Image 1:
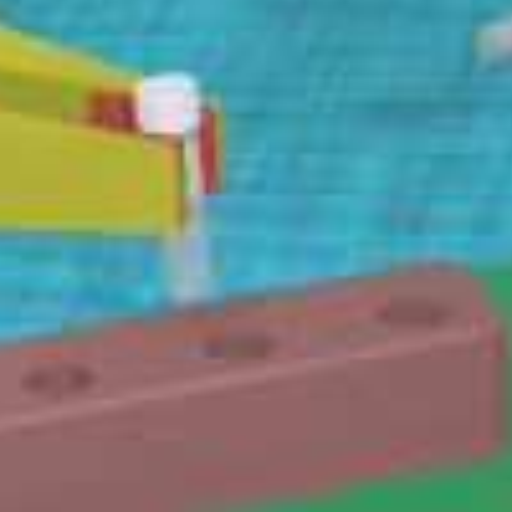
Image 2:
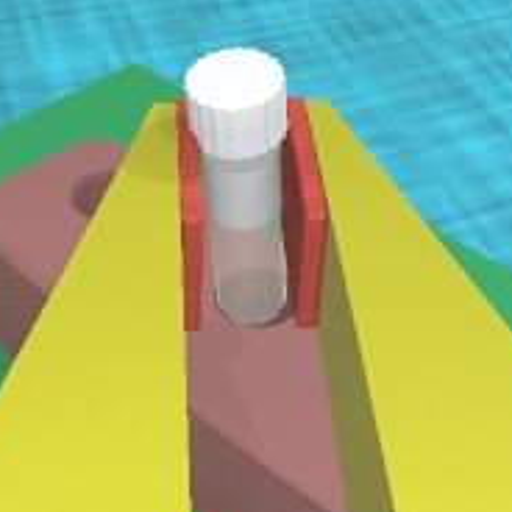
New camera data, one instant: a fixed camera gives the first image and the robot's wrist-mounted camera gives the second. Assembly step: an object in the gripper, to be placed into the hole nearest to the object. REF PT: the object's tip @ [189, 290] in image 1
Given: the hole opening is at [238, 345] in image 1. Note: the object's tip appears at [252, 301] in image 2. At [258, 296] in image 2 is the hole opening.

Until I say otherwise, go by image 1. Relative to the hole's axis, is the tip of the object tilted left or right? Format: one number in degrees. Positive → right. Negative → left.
3
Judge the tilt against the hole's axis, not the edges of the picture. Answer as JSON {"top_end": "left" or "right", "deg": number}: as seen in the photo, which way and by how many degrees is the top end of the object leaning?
{"top_end": "left", "deg": 3}
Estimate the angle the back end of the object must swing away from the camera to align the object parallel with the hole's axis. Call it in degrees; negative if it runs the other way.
-6
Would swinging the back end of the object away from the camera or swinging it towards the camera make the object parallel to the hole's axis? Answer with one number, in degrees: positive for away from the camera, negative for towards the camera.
-6
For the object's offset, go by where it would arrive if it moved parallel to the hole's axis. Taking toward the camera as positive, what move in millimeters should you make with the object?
6 mm
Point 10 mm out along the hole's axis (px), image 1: [235, 294]
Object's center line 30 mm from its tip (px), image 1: [170, 131]
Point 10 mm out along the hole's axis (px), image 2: [259, 245]
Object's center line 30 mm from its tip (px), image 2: [239, 136]
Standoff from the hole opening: 9 mm
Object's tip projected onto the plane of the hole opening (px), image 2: [251, 345]
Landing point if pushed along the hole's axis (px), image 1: [192, 333]
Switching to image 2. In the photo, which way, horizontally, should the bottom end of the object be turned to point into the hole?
Left
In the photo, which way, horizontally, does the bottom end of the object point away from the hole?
Right
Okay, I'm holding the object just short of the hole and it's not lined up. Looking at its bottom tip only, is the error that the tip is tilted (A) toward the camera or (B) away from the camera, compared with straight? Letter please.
B
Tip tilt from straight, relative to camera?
5° away from the camera.
